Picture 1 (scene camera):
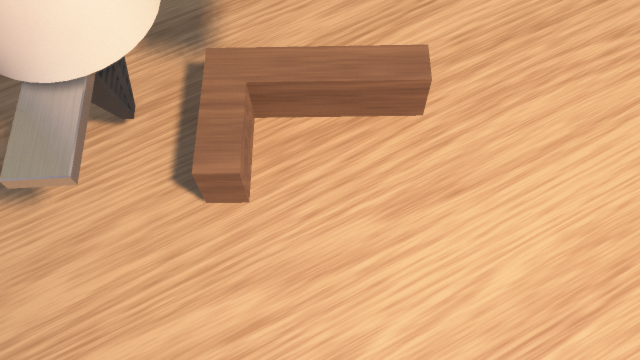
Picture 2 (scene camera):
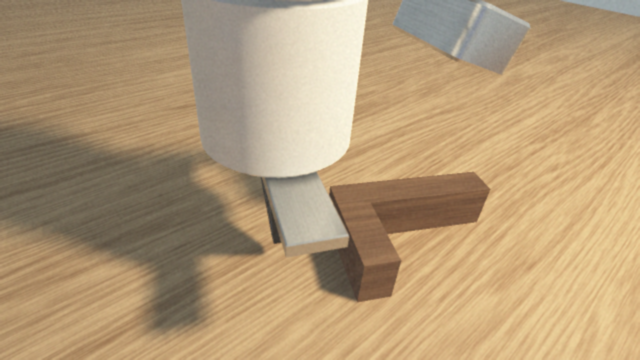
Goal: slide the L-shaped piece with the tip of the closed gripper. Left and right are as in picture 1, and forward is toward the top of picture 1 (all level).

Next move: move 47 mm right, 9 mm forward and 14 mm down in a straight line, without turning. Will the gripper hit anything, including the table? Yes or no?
Yes
